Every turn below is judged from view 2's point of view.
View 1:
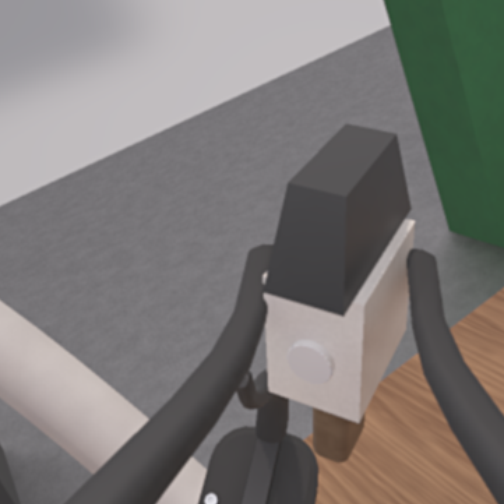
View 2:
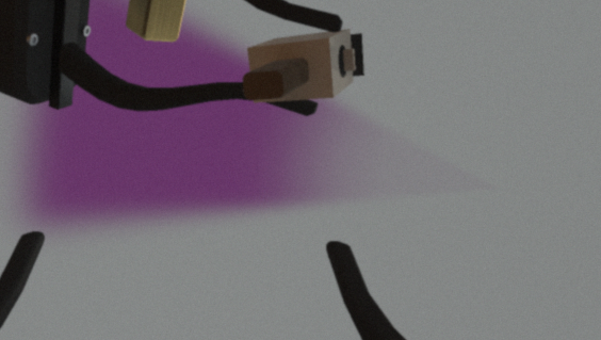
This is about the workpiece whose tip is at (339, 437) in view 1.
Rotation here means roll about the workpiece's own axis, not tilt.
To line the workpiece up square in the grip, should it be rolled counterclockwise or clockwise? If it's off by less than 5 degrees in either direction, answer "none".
Clockwise
